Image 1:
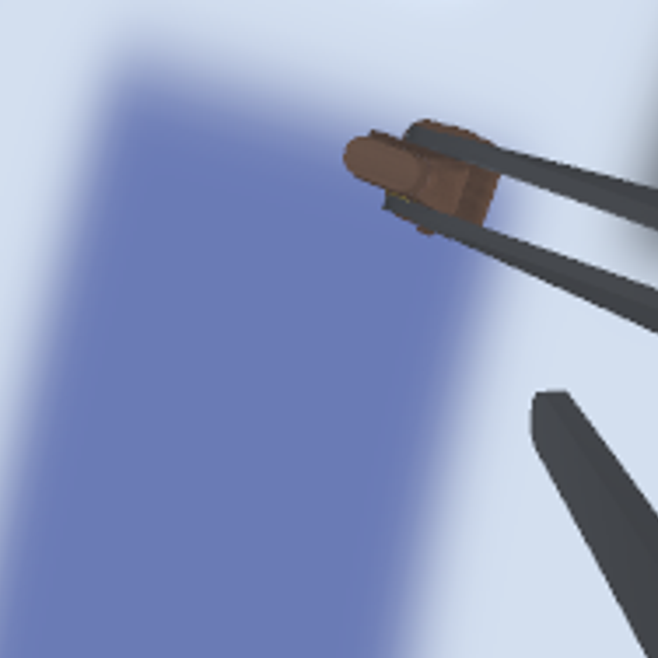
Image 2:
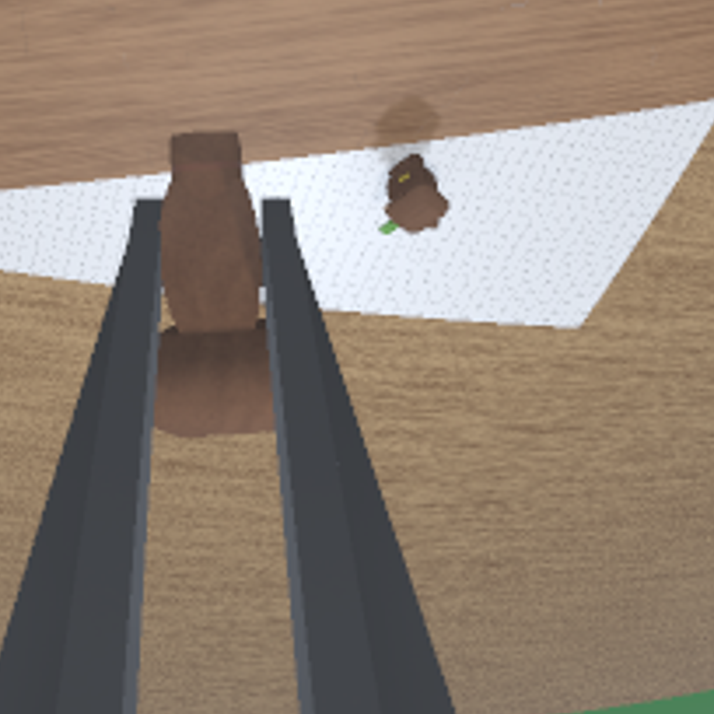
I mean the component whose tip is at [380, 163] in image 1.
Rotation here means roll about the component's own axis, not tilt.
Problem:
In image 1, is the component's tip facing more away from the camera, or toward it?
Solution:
toward
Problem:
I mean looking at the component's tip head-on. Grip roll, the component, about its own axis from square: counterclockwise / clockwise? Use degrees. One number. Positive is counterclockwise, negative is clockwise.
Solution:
-3
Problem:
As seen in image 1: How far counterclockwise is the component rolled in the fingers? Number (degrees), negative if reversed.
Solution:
-3
